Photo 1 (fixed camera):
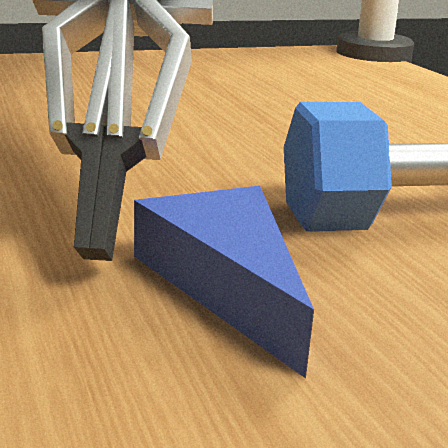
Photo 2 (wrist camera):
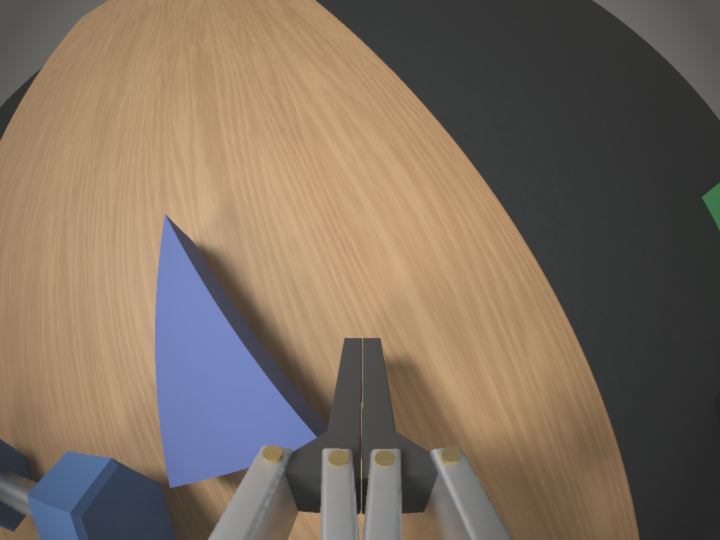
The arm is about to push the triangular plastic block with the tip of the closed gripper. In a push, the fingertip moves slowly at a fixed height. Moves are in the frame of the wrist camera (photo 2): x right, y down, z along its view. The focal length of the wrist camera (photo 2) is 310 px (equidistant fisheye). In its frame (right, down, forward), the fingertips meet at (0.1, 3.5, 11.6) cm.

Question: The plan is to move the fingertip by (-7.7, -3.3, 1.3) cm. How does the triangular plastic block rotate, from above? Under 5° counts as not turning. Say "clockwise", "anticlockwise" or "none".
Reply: anticlockwise

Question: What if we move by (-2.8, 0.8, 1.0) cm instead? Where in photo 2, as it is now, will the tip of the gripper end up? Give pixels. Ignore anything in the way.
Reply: (297, 371)

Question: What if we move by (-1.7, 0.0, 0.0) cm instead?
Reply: (317, 361)

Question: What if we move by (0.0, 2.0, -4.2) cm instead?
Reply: (363, 470)

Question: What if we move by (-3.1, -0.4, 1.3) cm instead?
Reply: (289, 343)

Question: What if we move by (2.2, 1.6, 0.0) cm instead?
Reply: (417, 398)
